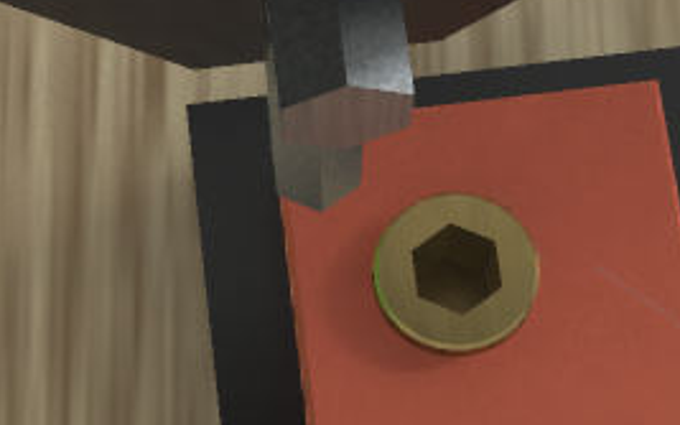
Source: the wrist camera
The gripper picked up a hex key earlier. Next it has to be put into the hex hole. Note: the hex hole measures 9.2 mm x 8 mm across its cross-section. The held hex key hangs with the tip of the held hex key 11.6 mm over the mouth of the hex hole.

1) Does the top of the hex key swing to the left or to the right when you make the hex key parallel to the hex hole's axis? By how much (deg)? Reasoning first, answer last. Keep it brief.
Leading end at (316, 169)
20 mm back along its center line: (314, 68)
If it were straight, that would be at (314, 68)
The difference has a component of 0.0 px to the left
At about 13.23 px/mm, that's 0.0 / 13.23 = 0.0 mm
Its top leans asin(0.0 / 20) = 0° that way
Final answer: 0 degrees
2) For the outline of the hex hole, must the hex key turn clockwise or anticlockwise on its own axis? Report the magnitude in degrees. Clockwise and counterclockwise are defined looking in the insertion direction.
0 degrees
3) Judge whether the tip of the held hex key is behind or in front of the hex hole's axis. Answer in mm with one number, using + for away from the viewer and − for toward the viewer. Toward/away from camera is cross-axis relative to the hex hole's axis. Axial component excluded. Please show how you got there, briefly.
Leading end at (316, 169), hex hole at (456, 268)
Gap along the axis ≈ 11.6 mm
Pushed straight in, it lands at (316, 217)
Its miss has a component of 37.7 px away from the viewer
Scale that way ≈ 10.06 px/mm
Offset = 37.7 / 10.06 = 3.7 mm
Final answer: 3.7
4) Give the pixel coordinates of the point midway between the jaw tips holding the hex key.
(312, 25)
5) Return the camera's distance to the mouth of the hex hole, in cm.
15.2 cm
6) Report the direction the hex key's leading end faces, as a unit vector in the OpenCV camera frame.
[0.03, 0.22, 0.98]
